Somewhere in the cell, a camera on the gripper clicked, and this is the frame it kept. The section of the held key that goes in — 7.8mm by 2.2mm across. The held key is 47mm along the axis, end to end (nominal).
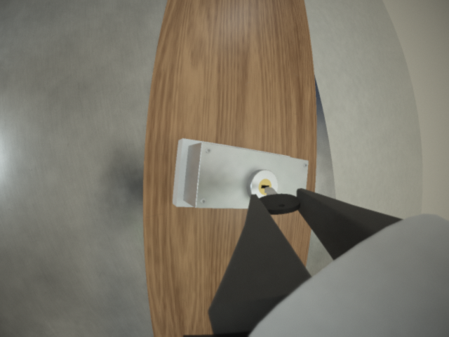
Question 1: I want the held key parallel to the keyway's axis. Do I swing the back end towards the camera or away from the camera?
Away

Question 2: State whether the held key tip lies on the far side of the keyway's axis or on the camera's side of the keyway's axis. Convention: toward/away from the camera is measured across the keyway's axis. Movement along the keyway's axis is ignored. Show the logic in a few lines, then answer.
Leading end at [267, 188], keyway at [265, 186]
Gap along the axis ≈ 7.6 mm
Pushed straight in, it lands at [261, 187]
Its miss has a component of 3.4 px towards the camera
Scale that way ≈ 0.95 px/mm
Offset = 3.4 / 0.95 = 3.6 mm
Final answer: Camera's side
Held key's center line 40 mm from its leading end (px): [281, 207]
